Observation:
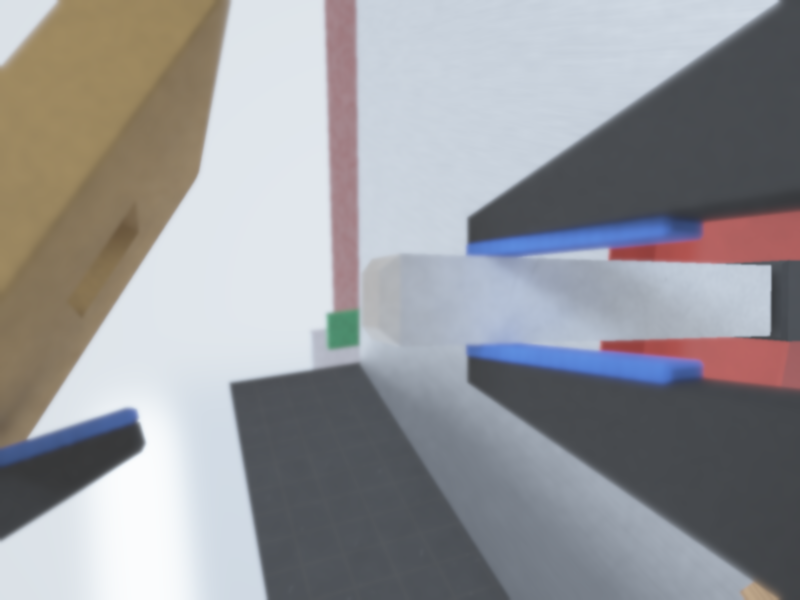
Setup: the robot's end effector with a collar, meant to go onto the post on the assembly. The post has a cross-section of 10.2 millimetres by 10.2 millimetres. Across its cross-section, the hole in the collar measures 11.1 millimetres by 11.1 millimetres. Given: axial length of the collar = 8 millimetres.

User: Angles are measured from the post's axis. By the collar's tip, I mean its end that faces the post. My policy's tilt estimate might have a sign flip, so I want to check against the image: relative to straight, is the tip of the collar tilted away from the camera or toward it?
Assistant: The tip is tilted toward the camera.
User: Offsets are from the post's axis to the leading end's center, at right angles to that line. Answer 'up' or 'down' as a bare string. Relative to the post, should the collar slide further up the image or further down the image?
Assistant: down
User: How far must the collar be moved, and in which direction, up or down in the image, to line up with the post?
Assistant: 3.6 mm down
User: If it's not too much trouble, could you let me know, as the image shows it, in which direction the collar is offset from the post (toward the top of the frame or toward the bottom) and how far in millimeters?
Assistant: Toward the top of the frame, 3.6 mm
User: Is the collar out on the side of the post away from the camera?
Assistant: Yes
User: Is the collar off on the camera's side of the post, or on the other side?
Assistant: the other side
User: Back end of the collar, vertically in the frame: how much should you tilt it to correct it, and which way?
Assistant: 29°, down
